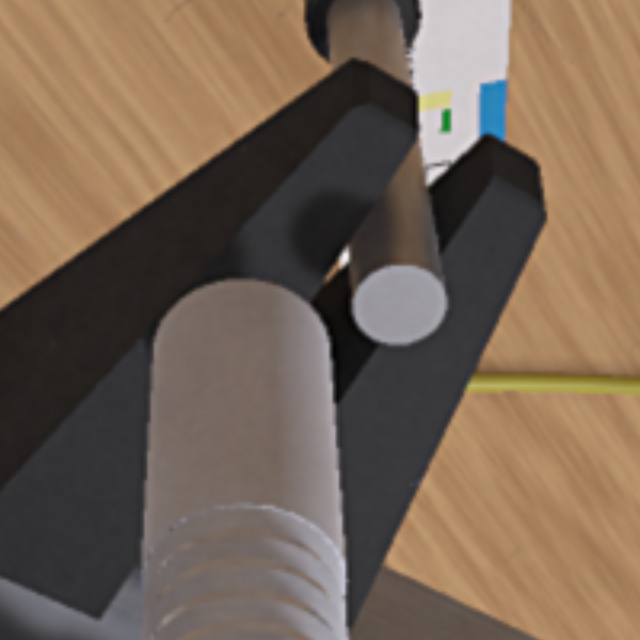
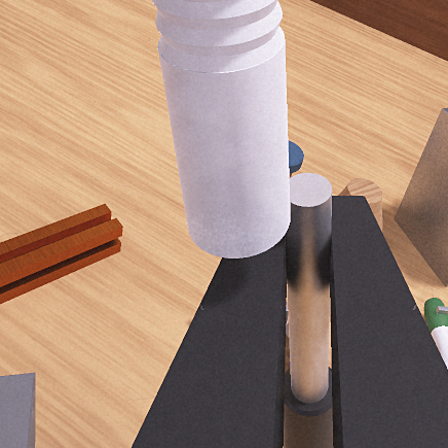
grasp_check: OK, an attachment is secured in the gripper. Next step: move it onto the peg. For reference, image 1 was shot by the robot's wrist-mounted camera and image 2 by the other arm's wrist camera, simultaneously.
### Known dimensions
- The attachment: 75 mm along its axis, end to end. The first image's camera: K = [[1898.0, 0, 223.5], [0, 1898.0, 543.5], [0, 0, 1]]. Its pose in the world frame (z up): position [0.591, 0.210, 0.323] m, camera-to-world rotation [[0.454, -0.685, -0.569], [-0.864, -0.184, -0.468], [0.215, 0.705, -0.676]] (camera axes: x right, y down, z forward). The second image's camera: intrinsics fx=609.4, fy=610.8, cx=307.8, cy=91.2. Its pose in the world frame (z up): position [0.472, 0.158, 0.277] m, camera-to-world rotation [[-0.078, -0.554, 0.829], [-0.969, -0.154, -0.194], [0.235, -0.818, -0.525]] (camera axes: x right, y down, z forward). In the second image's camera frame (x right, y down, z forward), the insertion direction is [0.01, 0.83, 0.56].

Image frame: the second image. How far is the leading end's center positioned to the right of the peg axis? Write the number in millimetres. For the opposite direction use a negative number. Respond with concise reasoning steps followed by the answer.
Leading end at [239, 220], peg at [307, 189]
Gap along the axis ≈ 2.4 mm
Pushed straight on, it lands at [240, 233]
Its miss has a component of 68.9 px to the left
Scale that way ≈ 7.83 px/mm
Offset = 68.9 / 7.83 = 8.8 mm
Answer: -8.8
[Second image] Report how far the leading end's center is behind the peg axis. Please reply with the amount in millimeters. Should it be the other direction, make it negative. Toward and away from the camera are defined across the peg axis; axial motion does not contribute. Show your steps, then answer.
The second image: leading end at [239, 220], peg at [307, 189]
The first image: leading end at [241, 352], peg at [399, 305]
Let g be the gap along the axis, d the offset away from the second image's camera, and s the offset to the right in the second image
s ≈ -8.8 mm
In the second image it looks -3.6 mm out along the axis: 0.73 g + 0.68 d + 0.05 s = -3.6
In the first image it looks 1.7 mm out along the axis: 0.54 g - 0.68 d + 0.5 s = 1.7
Solving: g = 2.3 mm, d = -7.1 mm
Answer: -7.1
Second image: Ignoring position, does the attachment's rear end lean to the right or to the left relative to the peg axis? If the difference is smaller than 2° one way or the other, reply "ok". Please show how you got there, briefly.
Leading end at [239, 220]
20 mm back along its center line: [225, 80]
If it were straight, that would be at [225, 80]
The difference has a component of 0.0 px to the left
At about 9.85 px/mm, that's 0.0 / 9.85 = 0.0 mm
Its rear end leans asin(0.0 / 20) = 0° that way
Answer: ok
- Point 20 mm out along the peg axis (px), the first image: [422, 480]
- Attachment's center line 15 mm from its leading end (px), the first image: [242, 484]
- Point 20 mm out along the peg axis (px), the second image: [306, 60]
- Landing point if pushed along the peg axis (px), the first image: [241, 333]
